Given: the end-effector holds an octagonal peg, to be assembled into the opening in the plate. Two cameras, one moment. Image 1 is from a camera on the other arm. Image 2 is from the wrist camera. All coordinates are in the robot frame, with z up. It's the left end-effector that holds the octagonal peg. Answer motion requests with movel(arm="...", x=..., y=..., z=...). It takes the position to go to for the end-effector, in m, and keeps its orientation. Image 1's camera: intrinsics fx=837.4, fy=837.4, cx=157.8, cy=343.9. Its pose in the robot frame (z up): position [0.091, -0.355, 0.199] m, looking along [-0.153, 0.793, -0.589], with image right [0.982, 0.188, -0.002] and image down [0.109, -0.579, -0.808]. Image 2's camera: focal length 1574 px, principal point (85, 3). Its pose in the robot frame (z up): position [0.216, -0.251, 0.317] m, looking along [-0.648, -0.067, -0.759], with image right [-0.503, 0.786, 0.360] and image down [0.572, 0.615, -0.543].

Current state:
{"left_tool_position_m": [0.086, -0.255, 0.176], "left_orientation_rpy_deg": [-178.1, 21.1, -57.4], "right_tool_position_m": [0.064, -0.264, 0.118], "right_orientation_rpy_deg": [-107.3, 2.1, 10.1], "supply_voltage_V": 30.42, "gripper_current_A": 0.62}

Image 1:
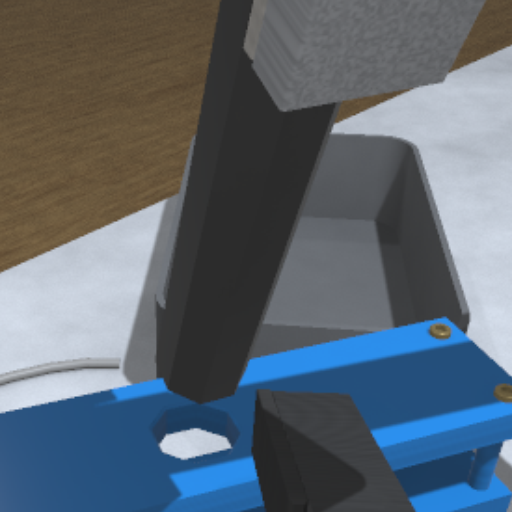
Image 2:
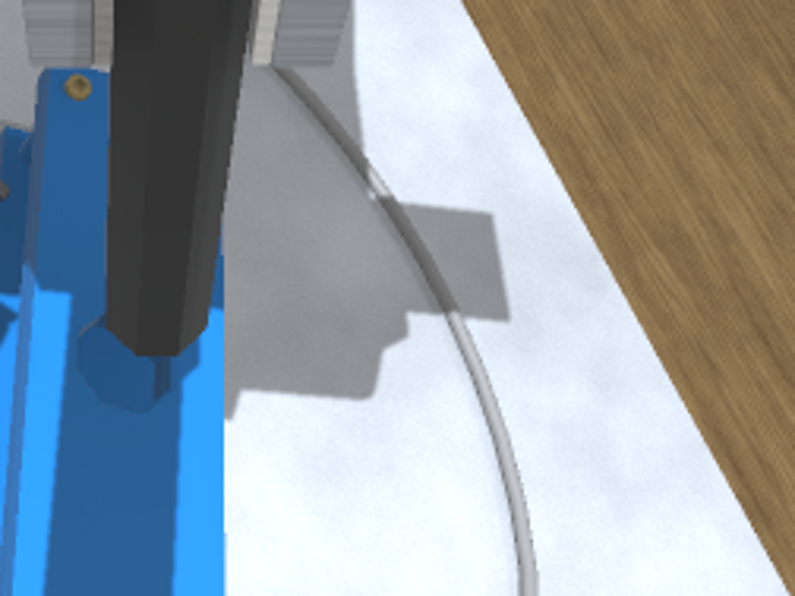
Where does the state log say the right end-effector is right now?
[0.064, -0.264, 0.118]

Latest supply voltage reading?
30.42 V

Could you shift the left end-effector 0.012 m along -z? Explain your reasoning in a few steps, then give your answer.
Now at [0.086, -0.255, 0.176]
Move by [0.000, 0.000, -0.012]
x: 0.086 + 0.000 = 0.086
y: -0.255 + 0.000 = -0.255
z: 0.176 - 0.012 = 0.164
Final answer: movel(arm="left", x=0.086, y=-0.255, z=0.164)
